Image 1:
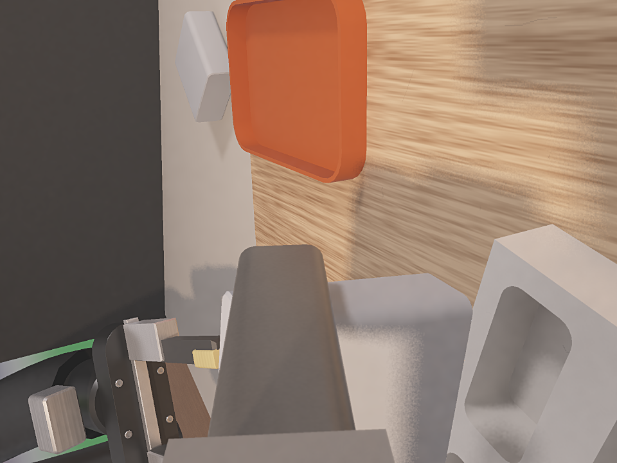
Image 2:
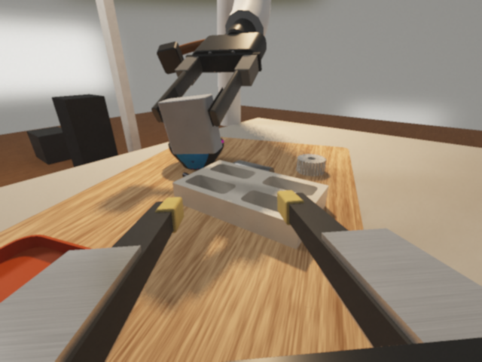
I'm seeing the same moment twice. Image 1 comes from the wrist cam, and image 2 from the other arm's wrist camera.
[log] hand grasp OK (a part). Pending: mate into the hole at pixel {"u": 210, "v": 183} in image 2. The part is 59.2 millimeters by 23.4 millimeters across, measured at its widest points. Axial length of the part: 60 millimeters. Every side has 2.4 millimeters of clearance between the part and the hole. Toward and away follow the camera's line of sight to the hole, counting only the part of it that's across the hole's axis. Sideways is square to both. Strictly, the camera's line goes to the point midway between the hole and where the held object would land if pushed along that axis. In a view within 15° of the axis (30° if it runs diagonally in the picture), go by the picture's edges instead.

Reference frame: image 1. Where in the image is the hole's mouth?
(511, 378)
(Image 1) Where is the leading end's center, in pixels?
(432, 379)
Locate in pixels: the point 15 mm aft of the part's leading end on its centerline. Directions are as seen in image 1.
(388, 387)
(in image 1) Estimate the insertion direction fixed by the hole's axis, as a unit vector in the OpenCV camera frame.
[0.87, -0.18, 0.45]
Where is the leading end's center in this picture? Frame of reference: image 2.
(197, 150)
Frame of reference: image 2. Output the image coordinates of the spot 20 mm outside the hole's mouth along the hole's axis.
(209, 168)
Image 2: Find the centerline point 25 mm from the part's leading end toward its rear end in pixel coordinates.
(192, 129)
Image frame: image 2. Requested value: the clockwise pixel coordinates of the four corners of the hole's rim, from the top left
(183, 181), (198, 174), (238, 185), (224, 194)
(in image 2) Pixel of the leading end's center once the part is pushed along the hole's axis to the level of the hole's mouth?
(200, 180)
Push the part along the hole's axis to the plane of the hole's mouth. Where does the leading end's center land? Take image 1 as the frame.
(528, 342)
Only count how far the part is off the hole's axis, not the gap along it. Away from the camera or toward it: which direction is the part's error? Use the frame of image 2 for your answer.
Away from the camera.
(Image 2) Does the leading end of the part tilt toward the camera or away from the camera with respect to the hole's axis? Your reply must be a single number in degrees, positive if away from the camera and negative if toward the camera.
+1
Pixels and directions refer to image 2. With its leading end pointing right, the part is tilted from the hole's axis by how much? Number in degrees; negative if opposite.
+8
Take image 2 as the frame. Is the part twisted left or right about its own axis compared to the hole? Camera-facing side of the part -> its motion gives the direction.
Right
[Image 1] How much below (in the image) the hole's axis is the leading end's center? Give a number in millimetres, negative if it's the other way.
-8.3
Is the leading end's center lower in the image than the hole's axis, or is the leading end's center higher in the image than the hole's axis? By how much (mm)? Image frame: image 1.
8.3 mm higher
